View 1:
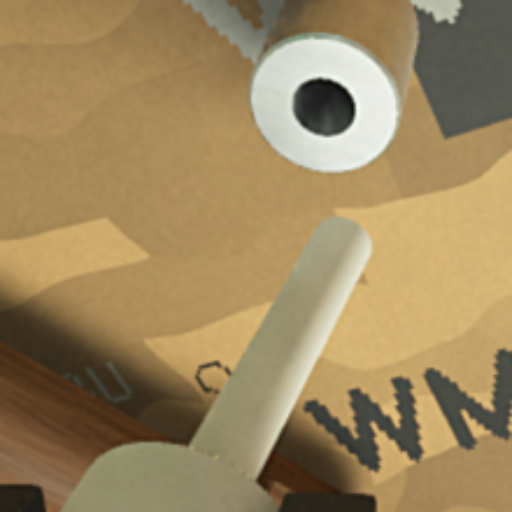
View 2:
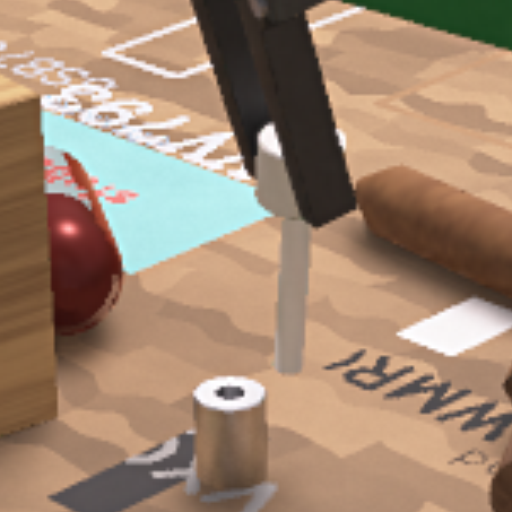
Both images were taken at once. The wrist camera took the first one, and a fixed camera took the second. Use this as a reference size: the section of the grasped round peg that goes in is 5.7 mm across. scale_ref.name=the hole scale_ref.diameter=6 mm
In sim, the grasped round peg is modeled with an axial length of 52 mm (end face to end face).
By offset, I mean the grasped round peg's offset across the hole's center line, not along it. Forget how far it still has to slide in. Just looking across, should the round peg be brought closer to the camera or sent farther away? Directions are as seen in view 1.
closer
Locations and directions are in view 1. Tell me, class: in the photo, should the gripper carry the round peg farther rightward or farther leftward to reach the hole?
It should carry it farther leftward.
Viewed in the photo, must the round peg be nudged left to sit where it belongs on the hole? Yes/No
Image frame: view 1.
Yes
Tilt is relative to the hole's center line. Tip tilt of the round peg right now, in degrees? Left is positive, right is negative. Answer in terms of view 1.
-9°
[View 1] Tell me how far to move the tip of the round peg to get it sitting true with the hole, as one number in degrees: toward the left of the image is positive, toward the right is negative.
9°
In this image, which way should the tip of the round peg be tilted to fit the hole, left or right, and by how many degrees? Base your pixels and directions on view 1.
Left, 9 degrees
